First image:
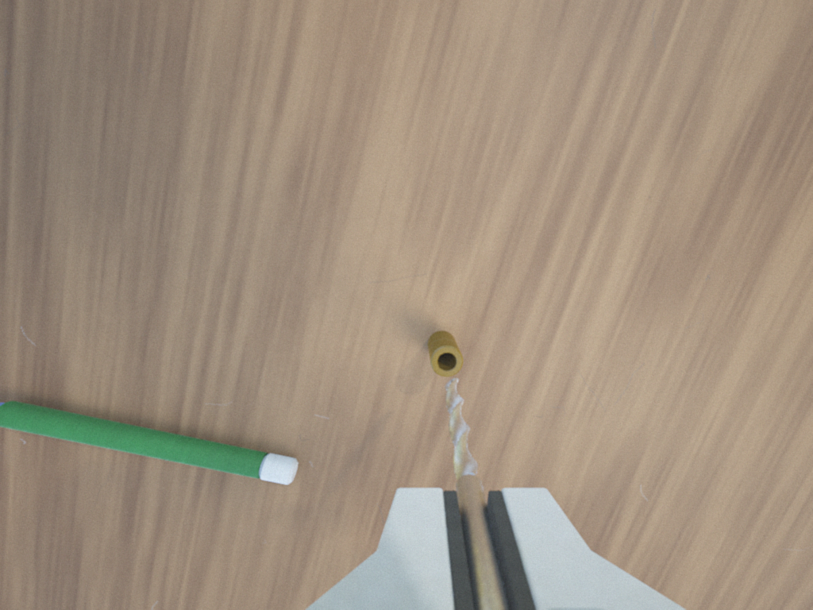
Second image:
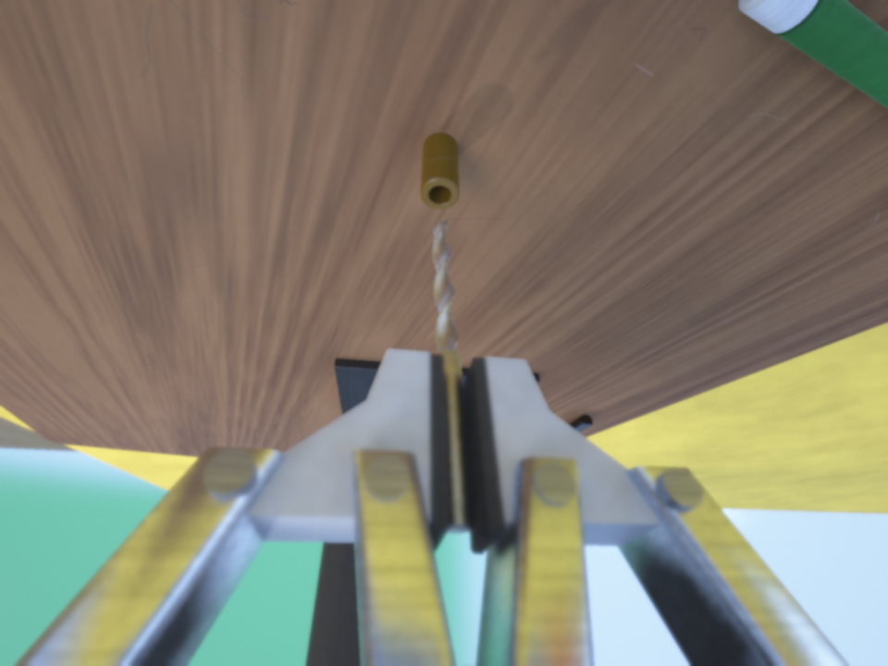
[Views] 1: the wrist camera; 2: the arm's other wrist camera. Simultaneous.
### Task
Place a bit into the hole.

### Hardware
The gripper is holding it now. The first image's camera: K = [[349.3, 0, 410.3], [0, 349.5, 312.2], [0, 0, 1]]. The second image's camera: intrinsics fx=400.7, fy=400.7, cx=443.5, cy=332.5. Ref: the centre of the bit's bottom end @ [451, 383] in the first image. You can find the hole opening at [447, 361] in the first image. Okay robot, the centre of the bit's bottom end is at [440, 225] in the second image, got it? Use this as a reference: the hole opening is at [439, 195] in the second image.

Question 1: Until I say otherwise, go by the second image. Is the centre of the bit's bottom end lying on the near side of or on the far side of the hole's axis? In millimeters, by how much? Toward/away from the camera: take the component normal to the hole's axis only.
1.5 mm to the near side
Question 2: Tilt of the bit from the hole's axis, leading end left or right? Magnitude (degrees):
3° left
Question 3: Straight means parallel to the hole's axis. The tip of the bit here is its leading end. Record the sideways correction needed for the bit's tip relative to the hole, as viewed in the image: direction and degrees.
Right, 3°
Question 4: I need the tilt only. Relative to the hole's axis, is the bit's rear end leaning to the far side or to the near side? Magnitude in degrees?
5° to the near side
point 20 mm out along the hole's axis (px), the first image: [456, 393]
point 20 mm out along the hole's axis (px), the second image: [439, 264]
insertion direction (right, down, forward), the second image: [0.00, -0.86, 0.52]
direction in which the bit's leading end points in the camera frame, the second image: [-0.04, -0.81, 0.59]
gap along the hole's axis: 10.9 mm
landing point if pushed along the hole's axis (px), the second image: [440, 190]
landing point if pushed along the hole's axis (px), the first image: [447, 367]
